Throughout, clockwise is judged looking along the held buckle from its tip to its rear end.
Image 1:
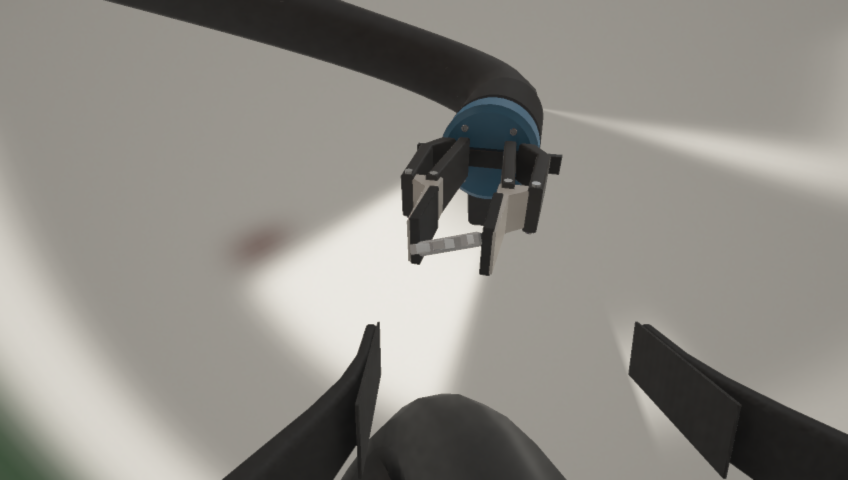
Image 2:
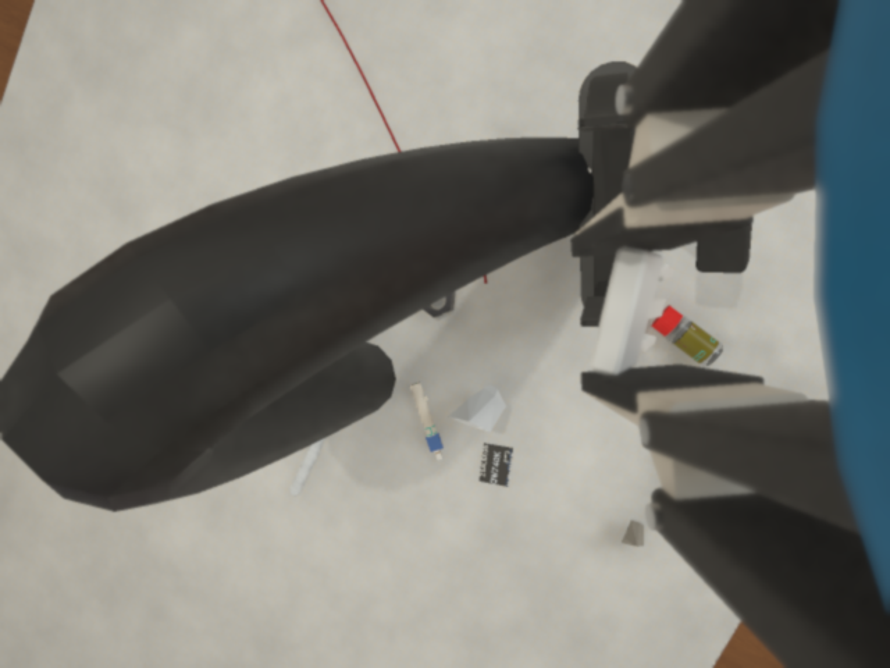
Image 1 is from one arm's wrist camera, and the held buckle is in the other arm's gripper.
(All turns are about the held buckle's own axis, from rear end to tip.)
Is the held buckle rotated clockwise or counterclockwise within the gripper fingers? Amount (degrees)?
18° counterclockwise
